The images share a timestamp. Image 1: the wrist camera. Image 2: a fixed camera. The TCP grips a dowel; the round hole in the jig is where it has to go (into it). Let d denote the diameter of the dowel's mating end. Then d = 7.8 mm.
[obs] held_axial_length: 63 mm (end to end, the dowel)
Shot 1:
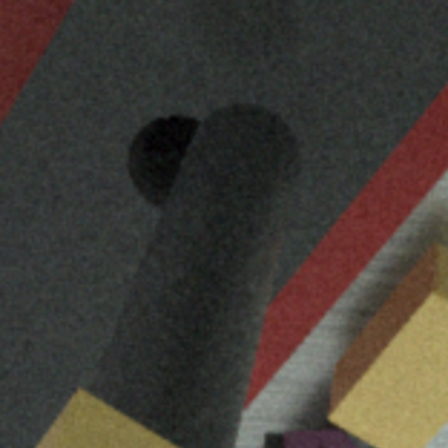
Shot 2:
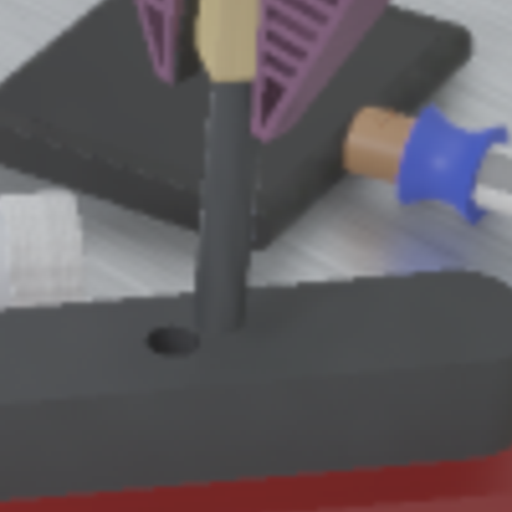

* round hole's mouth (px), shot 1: [180, 166]
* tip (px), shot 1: [245, 157]
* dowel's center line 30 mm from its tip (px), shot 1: [175, 375]
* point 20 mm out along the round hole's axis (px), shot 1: [131, 299]
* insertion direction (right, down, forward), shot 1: [0.09, -0.61, 0.79]
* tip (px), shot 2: [217, 320]
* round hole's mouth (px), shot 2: [173, 341]
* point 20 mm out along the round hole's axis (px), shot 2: [180, 228]
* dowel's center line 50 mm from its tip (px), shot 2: [245, 19]
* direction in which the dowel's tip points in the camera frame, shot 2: [0.03, 0.79, 0.61]
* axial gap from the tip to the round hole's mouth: 5.0 mm
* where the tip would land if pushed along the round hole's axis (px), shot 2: [215, 348]
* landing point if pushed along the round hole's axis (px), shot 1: [253, 128]

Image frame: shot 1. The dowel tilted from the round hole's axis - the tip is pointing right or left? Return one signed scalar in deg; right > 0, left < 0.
1

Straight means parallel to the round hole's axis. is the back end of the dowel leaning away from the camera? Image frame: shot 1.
no

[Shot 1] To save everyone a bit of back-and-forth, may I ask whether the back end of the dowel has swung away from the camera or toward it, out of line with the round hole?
Toward

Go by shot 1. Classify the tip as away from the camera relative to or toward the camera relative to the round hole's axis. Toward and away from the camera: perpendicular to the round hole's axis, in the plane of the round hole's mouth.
toward

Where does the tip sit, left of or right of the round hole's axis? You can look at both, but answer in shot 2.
right

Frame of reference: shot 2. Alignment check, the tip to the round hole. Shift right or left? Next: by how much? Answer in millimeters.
left, 6.3 mm
